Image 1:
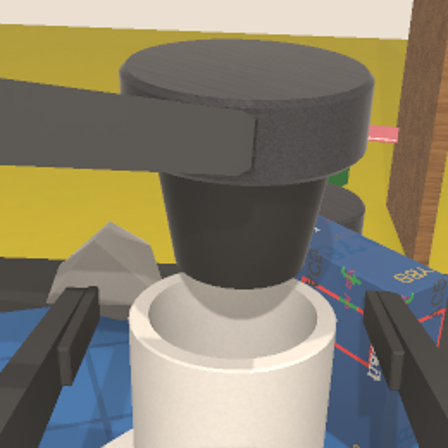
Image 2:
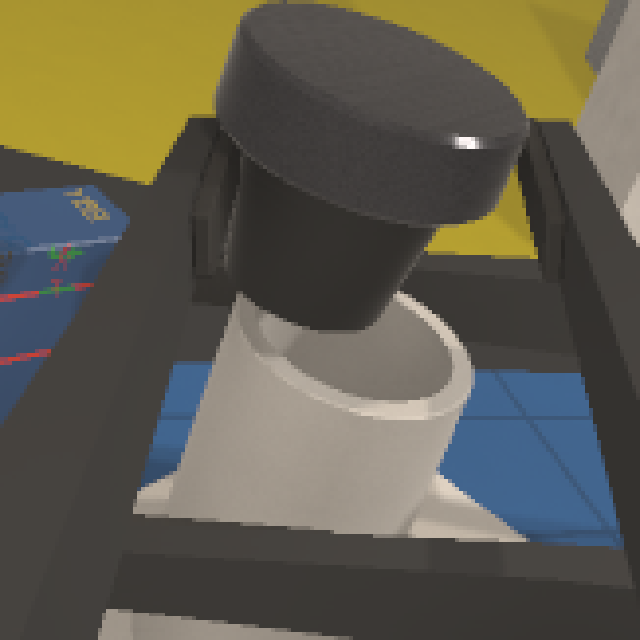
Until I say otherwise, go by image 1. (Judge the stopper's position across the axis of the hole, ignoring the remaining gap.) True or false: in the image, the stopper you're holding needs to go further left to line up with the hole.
True
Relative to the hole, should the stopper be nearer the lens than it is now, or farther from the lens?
Nearer
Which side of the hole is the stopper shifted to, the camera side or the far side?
The far side, 10.2 mm.
